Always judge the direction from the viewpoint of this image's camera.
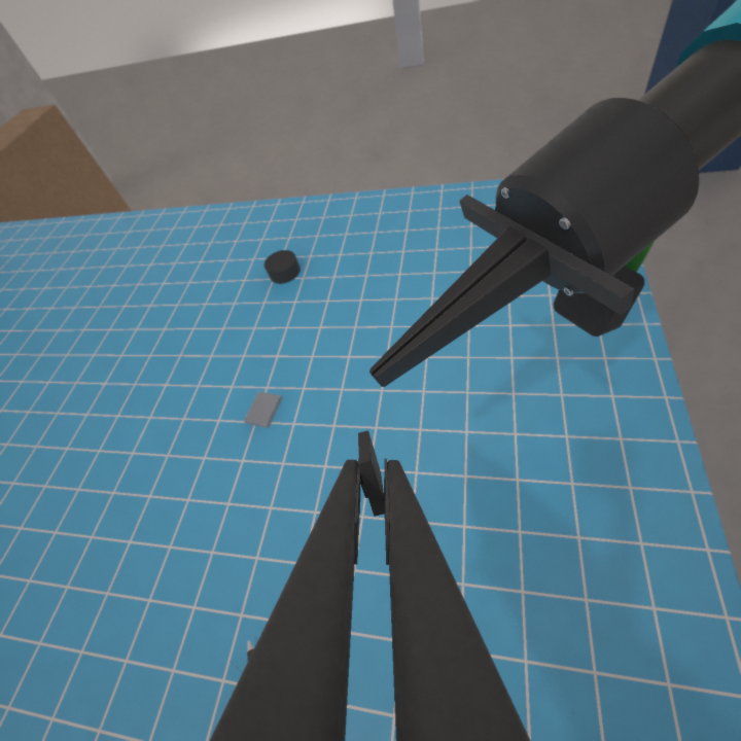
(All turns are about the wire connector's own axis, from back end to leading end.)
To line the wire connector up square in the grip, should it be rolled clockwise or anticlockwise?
Clockwise
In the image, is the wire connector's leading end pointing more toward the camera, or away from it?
Away
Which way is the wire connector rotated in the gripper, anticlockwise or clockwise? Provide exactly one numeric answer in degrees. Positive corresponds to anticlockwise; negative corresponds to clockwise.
15
